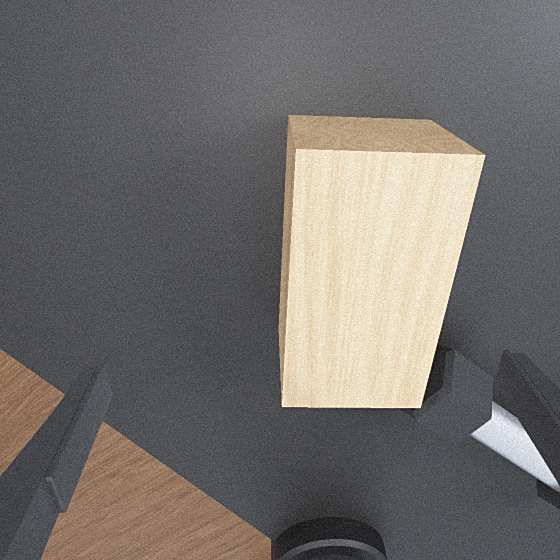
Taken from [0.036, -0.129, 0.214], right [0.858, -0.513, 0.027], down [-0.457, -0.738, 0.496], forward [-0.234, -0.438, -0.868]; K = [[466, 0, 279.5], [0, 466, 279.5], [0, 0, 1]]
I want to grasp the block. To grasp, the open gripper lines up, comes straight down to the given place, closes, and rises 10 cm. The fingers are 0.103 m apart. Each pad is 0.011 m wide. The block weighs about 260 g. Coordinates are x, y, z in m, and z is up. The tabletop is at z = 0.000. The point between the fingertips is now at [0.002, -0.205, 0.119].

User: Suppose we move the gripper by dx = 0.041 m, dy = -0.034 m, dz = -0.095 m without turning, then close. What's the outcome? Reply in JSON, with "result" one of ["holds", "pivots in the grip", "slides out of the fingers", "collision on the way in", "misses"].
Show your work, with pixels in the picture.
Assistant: Open fingertips: [291, 246] and [517, 239]
Their height above the table: 0.024 m
Way in: a finger hits the block at [292, 298].
Answer: {"result": "collision on the way in"}
